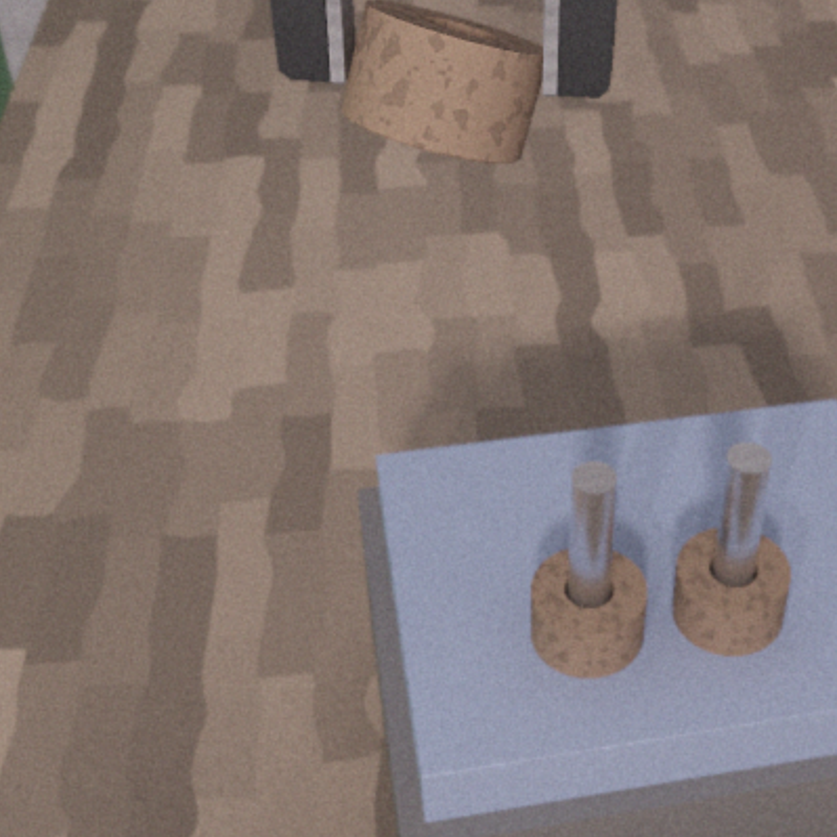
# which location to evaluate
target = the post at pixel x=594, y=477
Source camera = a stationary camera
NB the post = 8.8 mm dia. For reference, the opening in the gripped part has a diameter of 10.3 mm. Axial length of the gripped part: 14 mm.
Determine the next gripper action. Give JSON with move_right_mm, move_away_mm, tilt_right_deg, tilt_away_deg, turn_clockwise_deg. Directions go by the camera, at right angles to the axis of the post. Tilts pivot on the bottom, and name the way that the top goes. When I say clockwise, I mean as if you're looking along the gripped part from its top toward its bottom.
{"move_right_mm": 25.2, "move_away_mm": 33.2, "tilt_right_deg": -15, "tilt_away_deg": -21, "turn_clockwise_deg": 0}
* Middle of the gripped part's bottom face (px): (431, 134)
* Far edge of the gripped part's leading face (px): (428, 117)
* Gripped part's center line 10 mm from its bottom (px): (450, 58)
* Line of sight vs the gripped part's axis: 80°
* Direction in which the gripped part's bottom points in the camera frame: [-0.27, 0.91, 0.30]
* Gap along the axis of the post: 94.8 mm
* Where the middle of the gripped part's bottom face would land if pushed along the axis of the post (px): (454, 613)
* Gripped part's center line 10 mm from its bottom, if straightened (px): (428, 64)
